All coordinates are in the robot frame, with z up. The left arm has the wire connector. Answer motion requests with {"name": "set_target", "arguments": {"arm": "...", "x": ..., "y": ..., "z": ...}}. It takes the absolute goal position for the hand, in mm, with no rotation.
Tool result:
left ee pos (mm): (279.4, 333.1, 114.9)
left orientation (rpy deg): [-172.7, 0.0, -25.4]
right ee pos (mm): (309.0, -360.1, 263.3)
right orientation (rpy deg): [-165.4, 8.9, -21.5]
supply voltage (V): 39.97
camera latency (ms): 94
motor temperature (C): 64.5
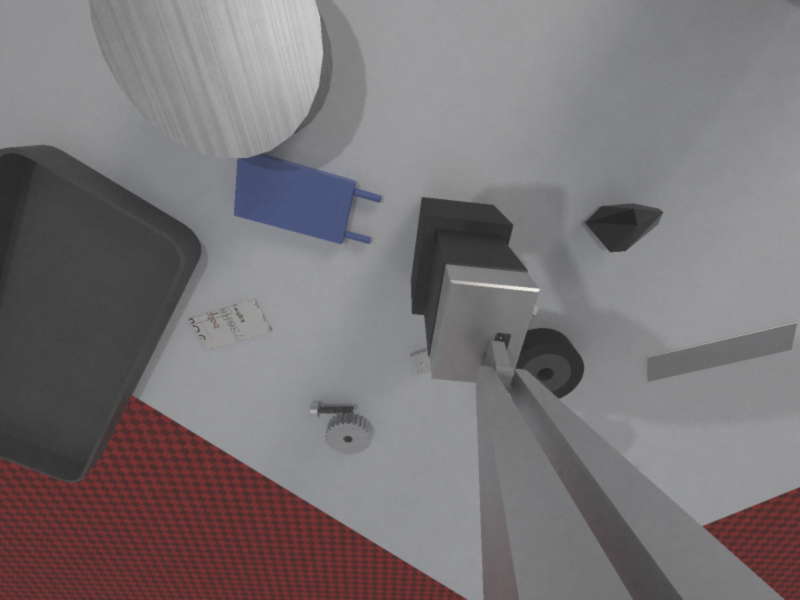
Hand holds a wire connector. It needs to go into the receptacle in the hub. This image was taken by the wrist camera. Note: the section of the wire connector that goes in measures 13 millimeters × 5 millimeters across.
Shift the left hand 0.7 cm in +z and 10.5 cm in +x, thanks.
{"name": "set_target", "arguments": {"arm": "left", "x": 384.4, "y": 333.1, "z": 121.9}}
